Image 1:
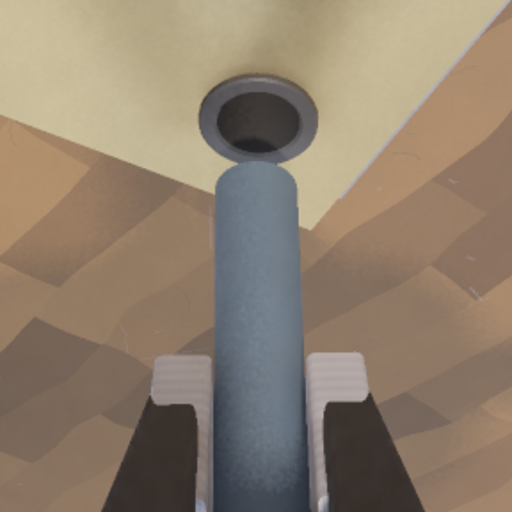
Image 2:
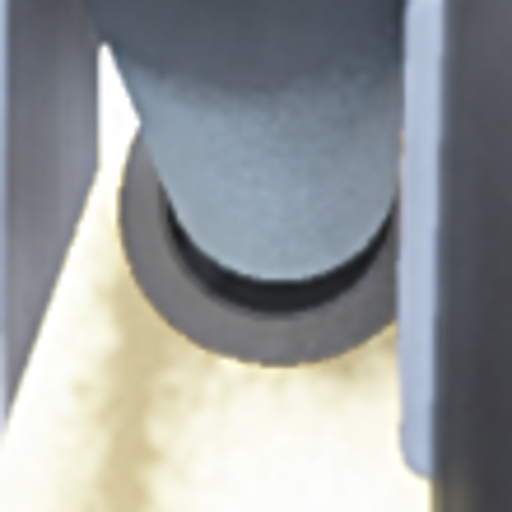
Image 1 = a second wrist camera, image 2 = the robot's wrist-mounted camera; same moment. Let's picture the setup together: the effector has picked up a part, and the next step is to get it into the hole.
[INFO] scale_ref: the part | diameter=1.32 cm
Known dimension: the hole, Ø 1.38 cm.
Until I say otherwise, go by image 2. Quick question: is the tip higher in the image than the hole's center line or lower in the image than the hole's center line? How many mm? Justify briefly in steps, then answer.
Tip at [282, 162], hole at [280, 199]
Gap along the axis ≈ 14.5 mm
Pushed straight in, it lands at [279, 200]
Its miss has a component of 1.2 px toward the bottom of the picture
Scale that way ≈ 16.42 px/mm
Offset = 1.2 / 16.42 = 0.1 mm
So: lower, 0.1 mm
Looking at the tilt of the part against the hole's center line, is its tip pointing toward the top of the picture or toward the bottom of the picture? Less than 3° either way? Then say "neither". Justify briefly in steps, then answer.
Tip at [282, 162]
30 mm back along its center line: [262, 60]
If it were straight, that would be at [288, 60]
The difference has a component of 0.2 px toward the top of the picture
At about 20.98 px/mm, that's 0.2 / 20.98 = 0.0 mm
Its tail end leans asin(0.0 / 30) = 0° that way
So: neither
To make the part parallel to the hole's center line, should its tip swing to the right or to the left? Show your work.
Tip at [282, 162]
30 mm back along its center line: [262, 60]
If it were straight, that would be at [288, 60]
The difference has a component of 25.1 px to the left
At about 21.32 px/mm, that's 25.1 / 21.32 = 1.2 mm
Its tail end leans asin(1.2 / 30) = 2° that way, so its tip points to the right
So: left
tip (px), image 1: [256, 190]
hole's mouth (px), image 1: [258, 125]
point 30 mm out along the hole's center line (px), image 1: [253, 266]
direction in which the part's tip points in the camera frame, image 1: [-0.02, -0.85, 0.53]
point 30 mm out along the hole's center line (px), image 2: [285, 113]
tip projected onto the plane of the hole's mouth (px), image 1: [258, 125]
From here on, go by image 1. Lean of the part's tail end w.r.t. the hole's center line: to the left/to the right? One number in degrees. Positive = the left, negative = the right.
-2
